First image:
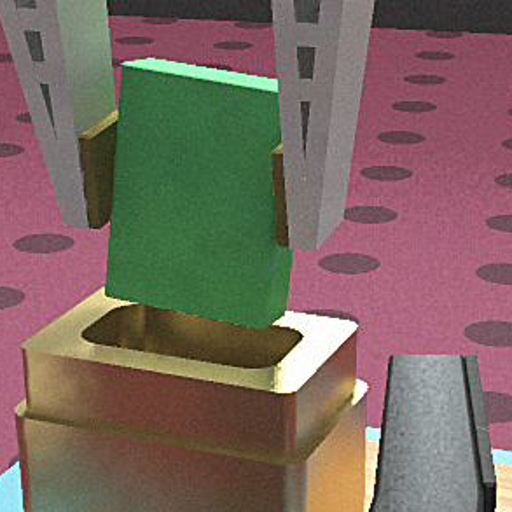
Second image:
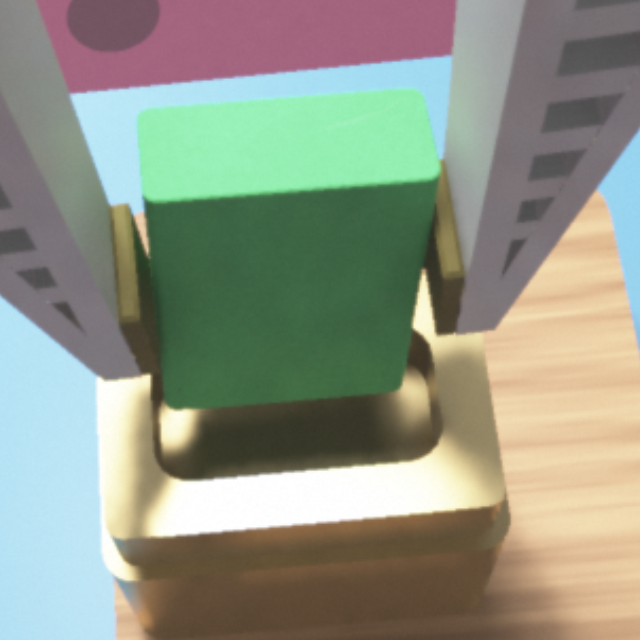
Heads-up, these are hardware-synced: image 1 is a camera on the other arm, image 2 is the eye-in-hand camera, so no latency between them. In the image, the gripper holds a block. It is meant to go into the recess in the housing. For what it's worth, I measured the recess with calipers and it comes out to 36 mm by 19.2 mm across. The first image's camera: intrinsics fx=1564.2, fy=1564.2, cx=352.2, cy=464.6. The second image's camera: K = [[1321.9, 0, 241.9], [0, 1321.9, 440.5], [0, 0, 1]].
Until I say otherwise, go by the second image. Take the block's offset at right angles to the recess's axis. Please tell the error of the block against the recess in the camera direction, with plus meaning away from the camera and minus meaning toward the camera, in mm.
+4.1 mm
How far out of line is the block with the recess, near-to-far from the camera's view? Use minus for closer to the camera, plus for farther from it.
+4.1 mm
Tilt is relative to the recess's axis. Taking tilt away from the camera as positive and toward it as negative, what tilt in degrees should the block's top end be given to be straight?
-8°
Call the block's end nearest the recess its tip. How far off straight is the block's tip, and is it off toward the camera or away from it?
8°, toward the camera
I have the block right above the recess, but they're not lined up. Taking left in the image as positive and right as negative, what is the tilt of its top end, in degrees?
-4°
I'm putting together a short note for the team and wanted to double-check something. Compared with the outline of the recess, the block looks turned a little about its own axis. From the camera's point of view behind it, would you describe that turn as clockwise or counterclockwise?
Counterclockwise
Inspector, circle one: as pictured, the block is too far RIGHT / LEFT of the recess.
Left
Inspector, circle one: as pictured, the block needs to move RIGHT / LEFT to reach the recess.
Right
